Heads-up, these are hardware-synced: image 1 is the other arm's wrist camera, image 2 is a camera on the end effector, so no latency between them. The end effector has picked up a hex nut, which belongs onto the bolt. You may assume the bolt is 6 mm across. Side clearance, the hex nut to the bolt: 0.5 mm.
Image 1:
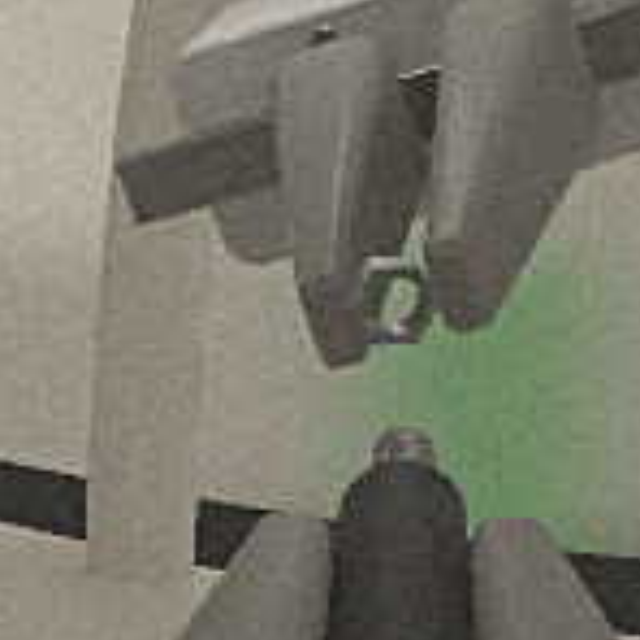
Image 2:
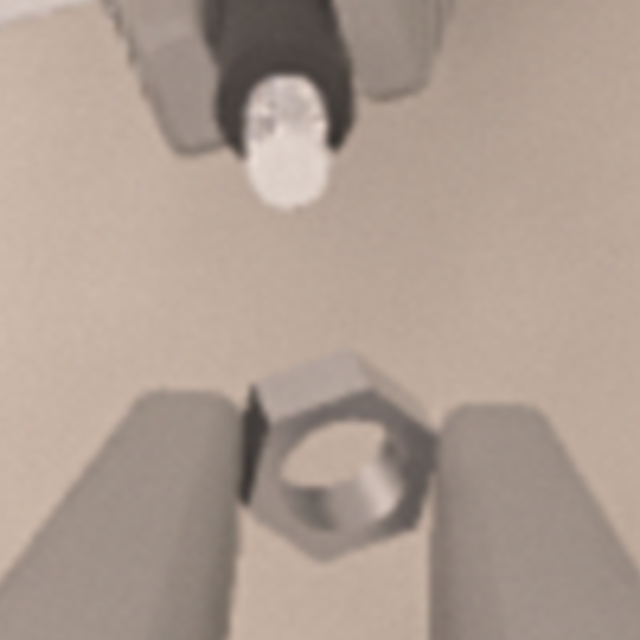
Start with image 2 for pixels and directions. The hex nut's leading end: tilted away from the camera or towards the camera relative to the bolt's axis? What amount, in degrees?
Towards, 1.8°

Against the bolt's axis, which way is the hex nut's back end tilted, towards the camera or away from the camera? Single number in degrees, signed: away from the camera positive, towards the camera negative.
1.8

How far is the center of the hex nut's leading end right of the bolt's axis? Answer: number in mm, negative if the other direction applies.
1.1

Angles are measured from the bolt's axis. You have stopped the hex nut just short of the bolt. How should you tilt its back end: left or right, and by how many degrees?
Left, 11.0°

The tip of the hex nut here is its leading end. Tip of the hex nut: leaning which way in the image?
Left
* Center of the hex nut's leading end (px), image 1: [396, 306]
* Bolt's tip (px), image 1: [403, 451]
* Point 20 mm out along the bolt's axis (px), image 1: [405, 374]
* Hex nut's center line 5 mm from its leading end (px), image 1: [389, 296]
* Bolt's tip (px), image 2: [288, 172]
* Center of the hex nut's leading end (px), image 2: [323, 433]
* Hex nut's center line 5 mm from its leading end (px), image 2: [344, 476]
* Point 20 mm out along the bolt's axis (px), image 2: [294, 284]
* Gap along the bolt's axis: 41.8 mm
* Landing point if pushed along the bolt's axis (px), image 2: [304, 165]
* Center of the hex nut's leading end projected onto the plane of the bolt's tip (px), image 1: [390, 450]
